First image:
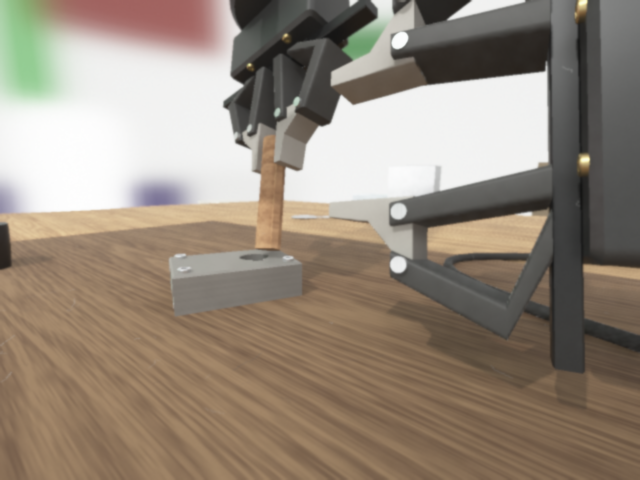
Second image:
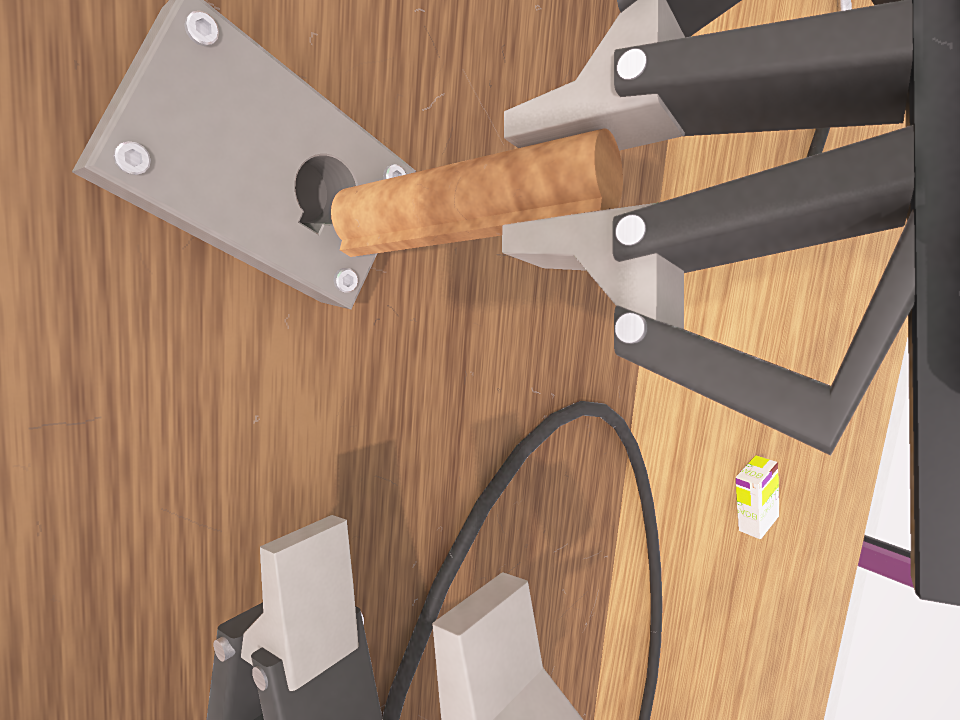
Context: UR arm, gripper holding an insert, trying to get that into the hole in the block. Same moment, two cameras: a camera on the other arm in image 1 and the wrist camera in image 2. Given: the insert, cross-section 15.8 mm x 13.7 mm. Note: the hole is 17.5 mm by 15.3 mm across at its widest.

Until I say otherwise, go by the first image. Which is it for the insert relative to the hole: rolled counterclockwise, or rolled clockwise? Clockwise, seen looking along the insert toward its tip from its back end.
Counterclockwise

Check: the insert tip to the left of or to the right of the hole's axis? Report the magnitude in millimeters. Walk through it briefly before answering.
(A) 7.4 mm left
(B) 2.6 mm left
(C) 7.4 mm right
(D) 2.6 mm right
Tip at (267, 249), hole at (254, 256)
Gap along the axis ≈ 3.9 mm
Pushed straight in, it lands at (267, 256)
Its miss has a component of 13.9 px right
Scale that way ≈ 1.87 px/mm
Offset = 13.9 / 1.87 = 7.4 mm
So: C

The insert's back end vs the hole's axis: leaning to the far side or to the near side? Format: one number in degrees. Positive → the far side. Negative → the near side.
18

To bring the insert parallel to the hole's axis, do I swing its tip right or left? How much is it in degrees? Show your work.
Tip at (267, 249)
30 mm back along its center line: (271, 195)
If it were straight, that would be at (266, 193)
The difference has a component of 5.5 px right
At about 1.88 px/mm, that's 5.5 / 1.88 = 2.9 mm
Its back end leans asin(2.9 / 30) = 6° that way, so its tip points left
So: Right, 6 degrees

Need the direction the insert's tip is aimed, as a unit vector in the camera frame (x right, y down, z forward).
[-0.05, 0.99, -0.15]

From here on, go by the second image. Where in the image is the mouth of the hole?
(327, 190)

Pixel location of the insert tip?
(353, 218)

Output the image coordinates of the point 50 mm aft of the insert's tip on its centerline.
(545, 181)

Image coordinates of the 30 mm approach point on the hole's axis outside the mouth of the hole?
(398, 185)

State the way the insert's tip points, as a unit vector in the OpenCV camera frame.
[-0.84, 0.01, 0.54]

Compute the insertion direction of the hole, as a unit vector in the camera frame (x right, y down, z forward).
[-0.65, -0.18, 0.74]

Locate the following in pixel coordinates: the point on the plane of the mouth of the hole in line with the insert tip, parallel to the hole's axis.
(345, 218)

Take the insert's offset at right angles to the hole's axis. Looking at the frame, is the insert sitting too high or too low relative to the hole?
Too low

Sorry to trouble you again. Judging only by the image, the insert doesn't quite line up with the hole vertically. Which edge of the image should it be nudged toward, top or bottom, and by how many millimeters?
Top, 6.5 mm

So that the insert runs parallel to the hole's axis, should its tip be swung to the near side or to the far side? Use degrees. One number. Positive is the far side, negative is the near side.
18

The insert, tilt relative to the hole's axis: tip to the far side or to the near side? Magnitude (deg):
Near side, 18 degrees
